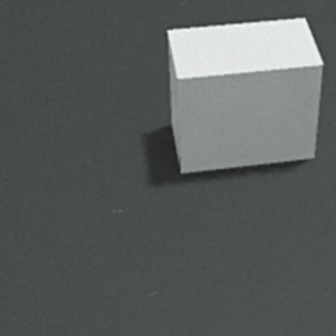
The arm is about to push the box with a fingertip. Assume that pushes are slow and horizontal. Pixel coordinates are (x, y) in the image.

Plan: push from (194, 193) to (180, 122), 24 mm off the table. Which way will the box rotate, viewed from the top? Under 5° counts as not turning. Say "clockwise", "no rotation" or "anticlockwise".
clockwise
